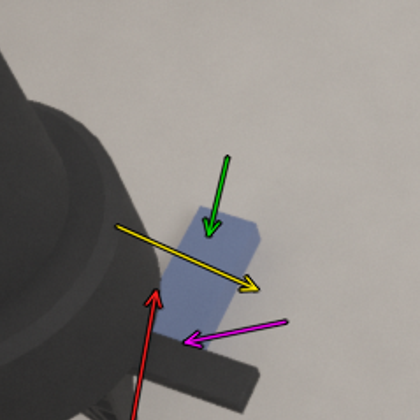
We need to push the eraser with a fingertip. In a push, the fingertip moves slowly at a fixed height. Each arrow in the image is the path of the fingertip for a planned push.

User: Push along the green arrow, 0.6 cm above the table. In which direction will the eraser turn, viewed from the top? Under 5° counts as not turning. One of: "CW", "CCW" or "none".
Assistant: none
